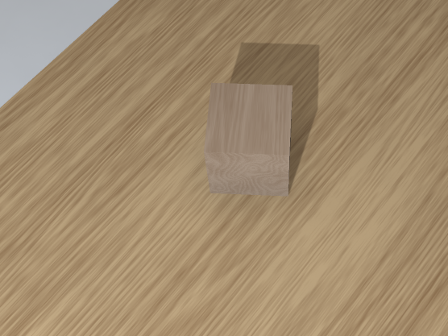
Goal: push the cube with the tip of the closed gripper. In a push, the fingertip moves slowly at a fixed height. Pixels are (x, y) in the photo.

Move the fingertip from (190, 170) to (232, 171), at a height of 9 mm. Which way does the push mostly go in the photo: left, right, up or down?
right

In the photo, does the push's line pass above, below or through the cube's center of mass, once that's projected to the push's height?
Below it

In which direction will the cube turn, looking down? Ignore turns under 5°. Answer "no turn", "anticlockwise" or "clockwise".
anticlockwise
